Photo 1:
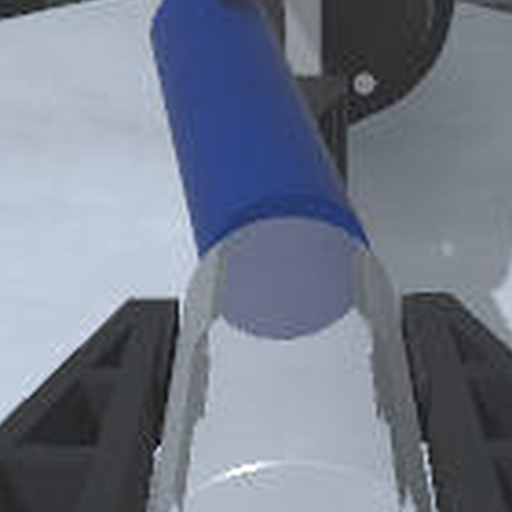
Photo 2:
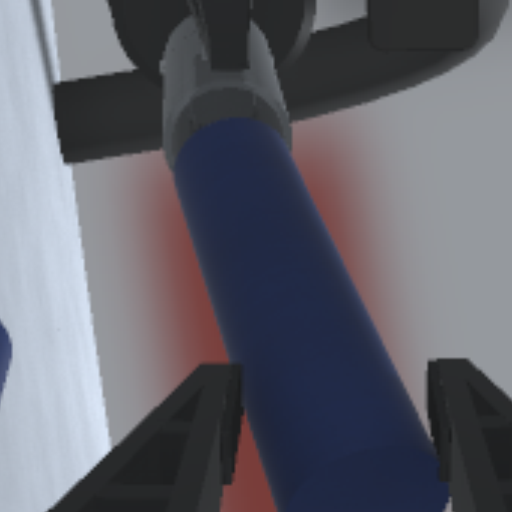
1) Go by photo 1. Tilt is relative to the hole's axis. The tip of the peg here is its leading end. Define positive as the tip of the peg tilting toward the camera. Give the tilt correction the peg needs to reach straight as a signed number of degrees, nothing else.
8
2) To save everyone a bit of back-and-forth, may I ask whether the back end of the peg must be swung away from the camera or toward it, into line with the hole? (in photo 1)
Away
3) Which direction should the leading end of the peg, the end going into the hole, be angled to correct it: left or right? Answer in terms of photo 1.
left
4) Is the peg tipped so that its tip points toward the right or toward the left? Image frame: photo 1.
Its tip points toward the right.
